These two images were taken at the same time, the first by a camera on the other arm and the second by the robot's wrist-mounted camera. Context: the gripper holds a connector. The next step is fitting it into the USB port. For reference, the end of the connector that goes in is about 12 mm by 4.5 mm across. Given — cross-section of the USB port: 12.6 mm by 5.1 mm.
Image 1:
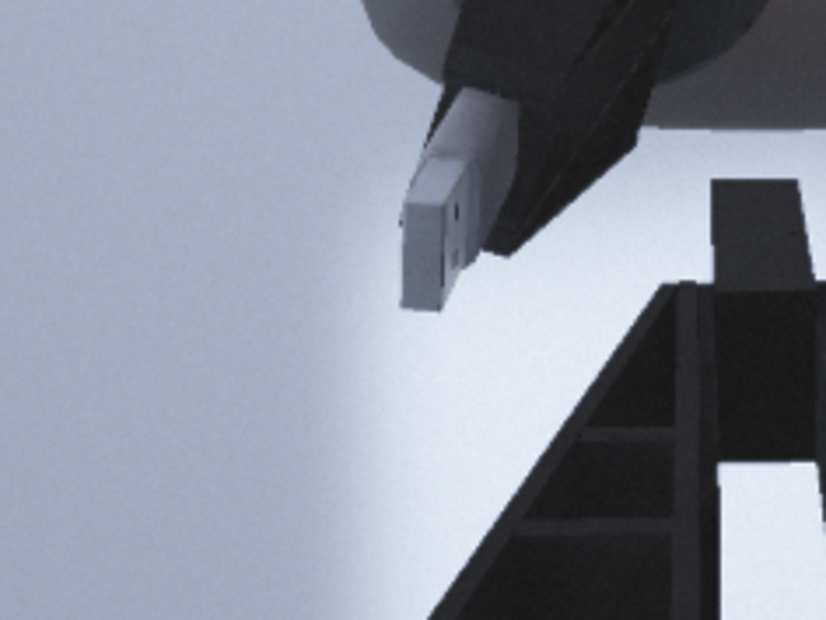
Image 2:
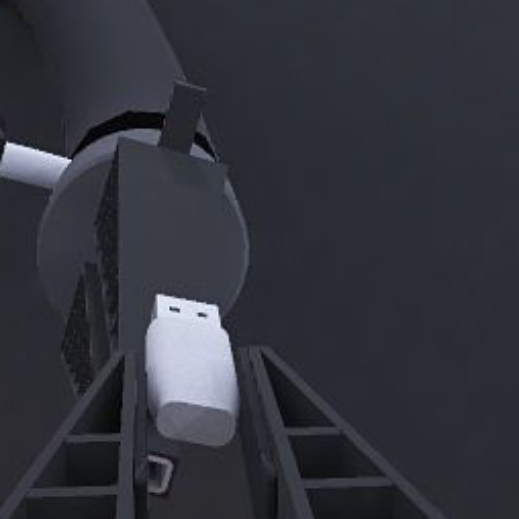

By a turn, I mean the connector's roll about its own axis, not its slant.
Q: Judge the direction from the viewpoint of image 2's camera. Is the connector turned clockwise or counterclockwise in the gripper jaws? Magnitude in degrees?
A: 13° clockwise
